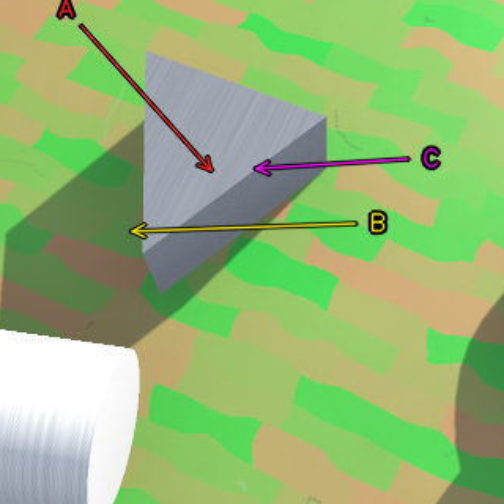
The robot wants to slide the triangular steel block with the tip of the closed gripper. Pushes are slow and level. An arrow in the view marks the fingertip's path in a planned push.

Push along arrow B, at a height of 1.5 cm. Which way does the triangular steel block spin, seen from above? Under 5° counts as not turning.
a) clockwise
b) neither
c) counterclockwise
a
